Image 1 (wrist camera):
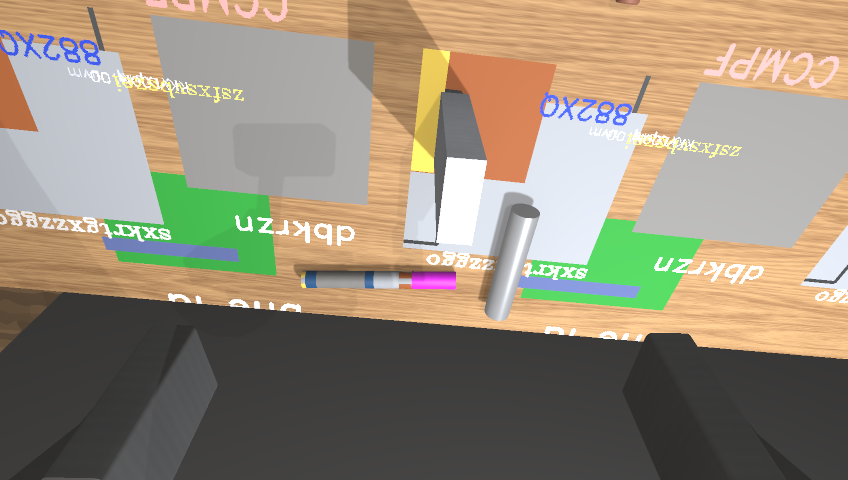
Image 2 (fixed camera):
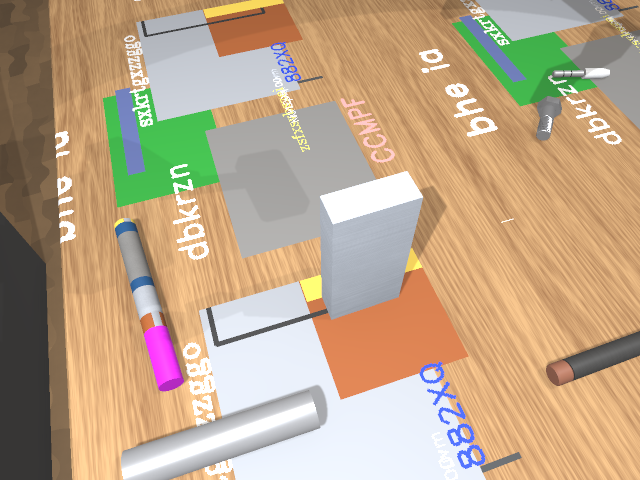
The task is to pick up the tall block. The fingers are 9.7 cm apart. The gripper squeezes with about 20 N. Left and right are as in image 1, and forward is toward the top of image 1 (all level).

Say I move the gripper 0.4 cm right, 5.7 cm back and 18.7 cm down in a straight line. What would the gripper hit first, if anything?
Nothing
